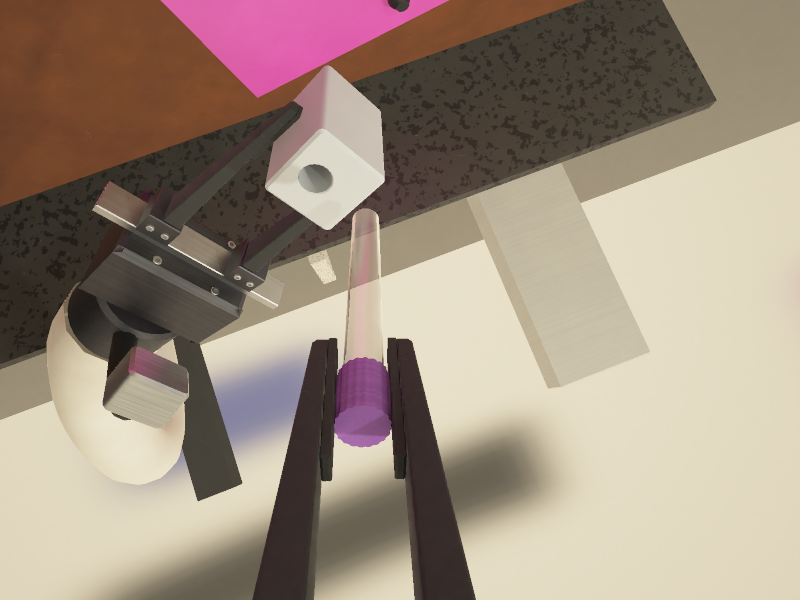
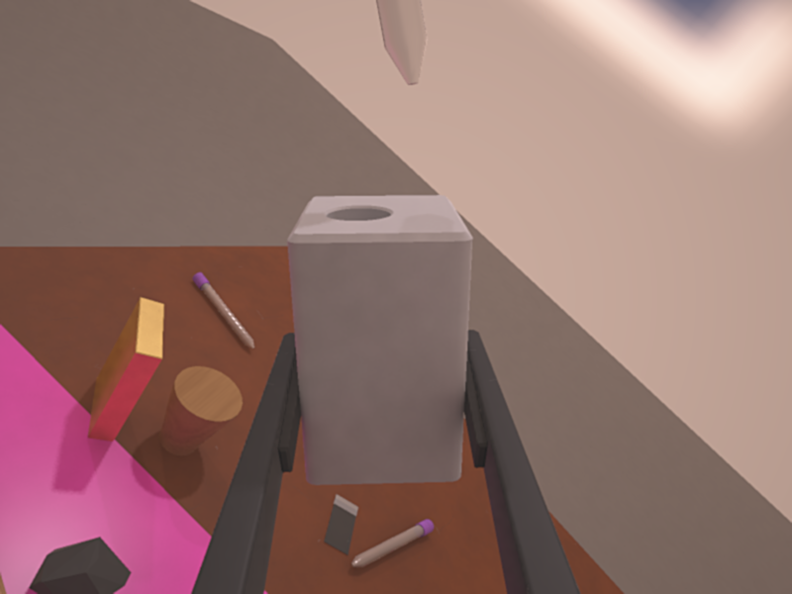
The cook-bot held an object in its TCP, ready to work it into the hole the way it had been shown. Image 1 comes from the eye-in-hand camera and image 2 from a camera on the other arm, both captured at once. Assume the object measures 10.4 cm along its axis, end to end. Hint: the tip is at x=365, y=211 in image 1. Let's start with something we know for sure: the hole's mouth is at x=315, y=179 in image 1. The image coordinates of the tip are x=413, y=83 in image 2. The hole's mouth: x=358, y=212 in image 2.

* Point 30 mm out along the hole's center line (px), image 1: x=310, y=229
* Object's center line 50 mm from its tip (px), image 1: x=364, y=284
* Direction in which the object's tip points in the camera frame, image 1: [-0.05, -0.53, 0.84]
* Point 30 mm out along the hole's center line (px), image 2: x=354, y=49
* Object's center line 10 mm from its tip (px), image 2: x=404, y=34
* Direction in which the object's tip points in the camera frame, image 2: [0.19, 0.96, 0.20]
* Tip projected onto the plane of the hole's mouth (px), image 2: x=412, y=196
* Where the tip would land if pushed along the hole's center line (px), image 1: x=365, y=172
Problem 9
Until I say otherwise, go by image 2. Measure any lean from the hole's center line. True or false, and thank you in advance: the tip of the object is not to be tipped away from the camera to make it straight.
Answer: False
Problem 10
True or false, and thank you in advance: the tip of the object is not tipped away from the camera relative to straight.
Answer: True
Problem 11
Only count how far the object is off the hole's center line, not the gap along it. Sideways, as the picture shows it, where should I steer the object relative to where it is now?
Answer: Further left
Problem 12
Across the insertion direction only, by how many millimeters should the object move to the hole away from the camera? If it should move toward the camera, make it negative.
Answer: -16 mm
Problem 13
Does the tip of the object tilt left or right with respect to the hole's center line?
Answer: Right
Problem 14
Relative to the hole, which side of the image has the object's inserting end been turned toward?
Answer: Right
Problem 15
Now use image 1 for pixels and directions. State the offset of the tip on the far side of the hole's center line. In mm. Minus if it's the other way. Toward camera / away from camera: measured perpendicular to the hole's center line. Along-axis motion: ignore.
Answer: -5
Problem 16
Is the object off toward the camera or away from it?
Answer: toward
